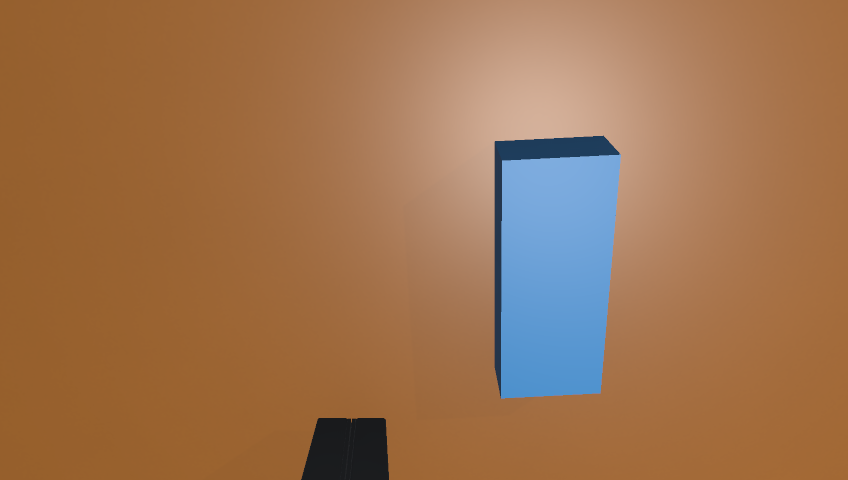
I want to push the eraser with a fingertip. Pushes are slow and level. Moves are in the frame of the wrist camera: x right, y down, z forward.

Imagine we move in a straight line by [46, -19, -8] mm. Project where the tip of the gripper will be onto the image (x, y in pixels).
[574, 361]

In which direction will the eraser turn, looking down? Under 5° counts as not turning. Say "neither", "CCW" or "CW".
CCW
